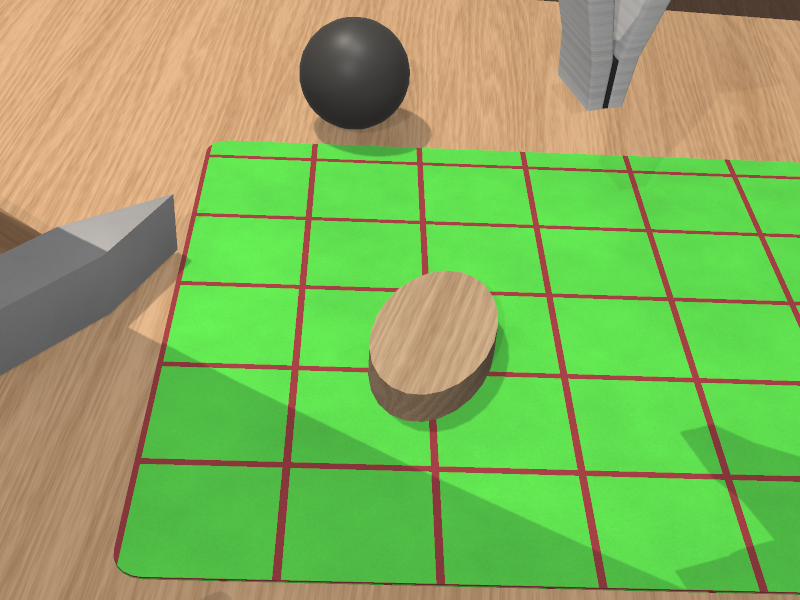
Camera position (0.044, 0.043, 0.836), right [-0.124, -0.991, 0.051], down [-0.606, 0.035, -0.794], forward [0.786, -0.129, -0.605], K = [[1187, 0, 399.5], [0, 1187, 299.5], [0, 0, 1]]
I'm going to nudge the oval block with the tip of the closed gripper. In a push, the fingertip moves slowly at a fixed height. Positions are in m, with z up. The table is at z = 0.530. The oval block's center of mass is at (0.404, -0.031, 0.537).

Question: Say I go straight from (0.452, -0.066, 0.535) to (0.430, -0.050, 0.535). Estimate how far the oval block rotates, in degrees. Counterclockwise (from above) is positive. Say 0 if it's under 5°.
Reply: 0
